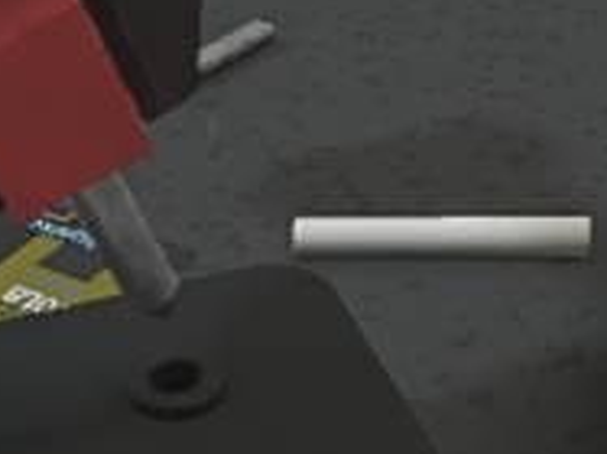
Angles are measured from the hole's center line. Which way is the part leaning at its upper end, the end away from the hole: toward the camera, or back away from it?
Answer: Toward the camera
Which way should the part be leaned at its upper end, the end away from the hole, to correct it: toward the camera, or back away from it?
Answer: Back away from it
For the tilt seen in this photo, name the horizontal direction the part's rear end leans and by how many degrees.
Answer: Left, 19°
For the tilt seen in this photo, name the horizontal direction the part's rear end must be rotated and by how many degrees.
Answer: Right, 19°
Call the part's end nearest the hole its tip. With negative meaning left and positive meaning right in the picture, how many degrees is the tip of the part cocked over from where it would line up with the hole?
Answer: 19°
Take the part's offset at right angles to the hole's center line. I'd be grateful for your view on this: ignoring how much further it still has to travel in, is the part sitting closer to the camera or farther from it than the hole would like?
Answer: farther
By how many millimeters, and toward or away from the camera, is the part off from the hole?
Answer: 2.2 mm away from the camera.
